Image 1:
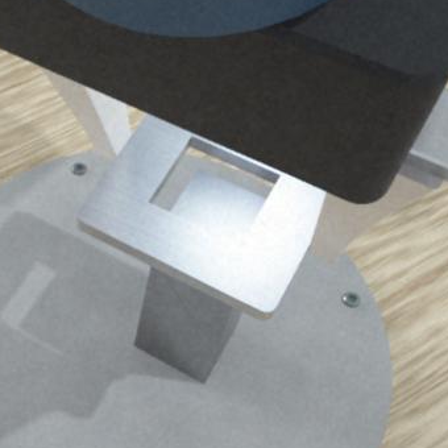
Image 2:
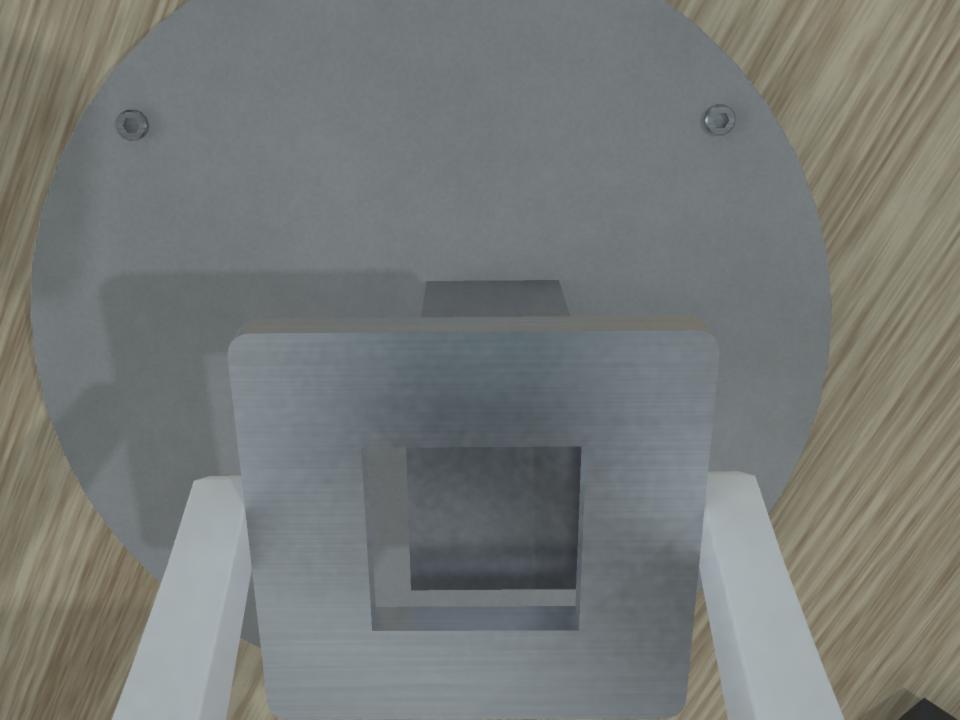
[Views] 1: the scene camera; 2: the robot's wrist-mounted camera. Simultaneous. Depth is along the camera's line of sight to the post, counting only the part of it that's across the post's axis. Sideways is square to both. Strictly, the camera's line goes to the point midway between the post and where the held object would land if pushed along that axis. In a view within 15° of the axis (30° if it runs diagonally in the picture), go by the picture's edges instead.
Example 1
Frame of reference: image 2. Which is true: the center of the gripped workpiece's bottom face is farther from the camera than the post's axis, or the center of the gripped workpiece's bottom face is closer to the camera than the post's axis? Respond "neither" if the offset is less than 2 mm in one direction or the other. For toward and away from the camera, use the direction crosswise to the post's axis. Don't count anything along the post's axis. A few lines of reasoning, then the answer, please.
Image 2: leading end at (474, 520), post at (503, 507)
Image 1: leading end at (212, 199), post at (221, 217)
Let g be the gap along the axis, d the offset away from image 2's camera, and s the offset to the right in image 2
s ≈ -3.6 mm
In image 2 it looks 1.3 mm out along the axis: 0.48 g + 0.88 d + 0.03 s = 1.3
In image 1 it looks 3.9 mm out along the axis: 0.61 g - 0.78 d - 0.13 s = 3.9
Solving: g = 4.5 mm, d = -0.9 mm
Answer: neither
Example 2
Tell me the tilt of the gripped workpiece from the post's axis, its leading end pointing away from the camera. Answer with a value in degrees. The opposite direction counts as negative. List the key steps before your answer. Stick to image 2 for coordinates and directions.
If it were straight, the gripped workpiece would be seen about 29° from end-on
It's seen about 32° from end-on
Its tail end leans 32 - 29 = 3° farther from the camera, so its leading end points closer to the camera
Answer: -3
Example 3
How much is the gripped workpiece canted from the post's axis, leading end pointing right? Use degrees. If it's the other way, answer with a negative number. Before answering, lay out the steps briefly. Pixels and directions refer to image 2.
Leading end at (474, 520)
10 mm back along its center line: (474, 570)
If it were straight, that would be at (475, 566)
The difference has a component of 0.8 px left
At about 9.17 px/mm, that's 0.8 / 9.17 = 0.1 mm
Its tail end leans asin(0.1 / 10) = 1° that way, so its leading end points right
Answer: 1
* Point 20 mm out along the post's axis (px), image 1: (236, 168)
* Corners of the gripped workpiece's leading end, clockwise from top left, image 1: (166, 94), (349, 171), (267, 325), (72, 227)
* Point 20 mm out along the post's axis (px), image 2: (510, 600)
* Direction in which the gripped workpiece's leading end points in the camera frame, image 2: [0.01, -0.39, 0.92]
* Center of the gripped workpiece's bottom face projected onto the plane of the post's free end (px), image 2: (474, 502)
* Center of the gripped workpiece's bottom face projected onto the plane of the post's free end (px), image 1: (209, 209)
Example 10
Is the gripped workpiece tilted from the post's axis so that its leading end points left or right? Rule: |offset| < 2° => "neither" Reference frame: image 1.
neither
